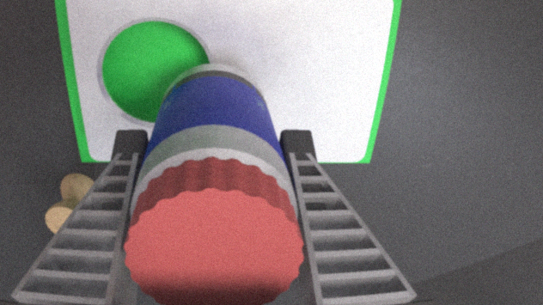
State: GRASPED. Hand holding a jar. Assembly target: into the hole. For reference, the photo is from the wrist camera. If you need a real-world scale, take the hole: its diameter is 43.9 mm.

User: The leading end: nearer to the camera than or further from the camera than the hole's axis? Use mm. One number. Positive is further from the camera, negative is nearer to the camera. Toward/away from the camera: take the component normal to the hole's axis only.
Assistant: 9.0

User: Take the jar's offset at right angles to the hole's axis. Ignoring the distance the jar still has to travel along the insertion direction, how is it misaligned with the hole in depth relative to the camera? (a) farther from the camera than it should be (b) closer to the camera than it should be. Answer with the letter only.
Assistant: a

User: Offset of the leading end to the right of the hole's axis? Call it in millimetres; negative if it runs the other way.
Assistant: 25.0

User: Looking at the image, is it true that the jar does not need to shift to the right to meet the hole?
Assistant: Yes

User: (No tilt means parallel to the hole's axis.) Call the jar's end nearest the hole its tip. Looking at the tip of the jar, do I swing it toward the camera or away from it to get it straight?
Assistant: Toward

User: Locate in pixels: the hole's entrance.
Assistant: (155, 75)

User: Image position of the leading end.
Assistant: (213, 112)

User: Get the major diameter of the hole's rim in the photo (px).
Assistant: 111 px

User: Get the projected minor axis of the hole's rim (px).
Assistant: 101 px

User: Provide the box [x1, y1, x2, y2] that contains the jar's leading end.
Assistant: [166, 67, 261, 153]

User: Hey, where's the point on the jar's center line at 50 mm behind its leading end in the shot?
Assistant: (213, 183)

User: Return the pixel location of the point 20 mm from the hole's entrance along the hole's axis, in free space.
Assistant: (147, 97)

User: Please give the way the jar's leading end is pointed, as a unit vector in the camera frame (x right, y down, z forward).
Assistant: [0.00, -0.49, 0.87]

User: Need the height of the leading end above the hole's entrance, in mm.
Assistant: 5.9 mm

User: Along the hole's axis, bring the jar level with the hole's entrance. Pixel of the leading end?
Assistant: (213, 106)

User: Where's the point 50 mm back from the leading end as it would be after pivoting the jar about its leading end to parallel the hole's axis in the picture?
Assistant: (213, 193)

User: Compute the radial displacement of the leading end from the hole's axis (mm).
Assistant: 26.5 mm
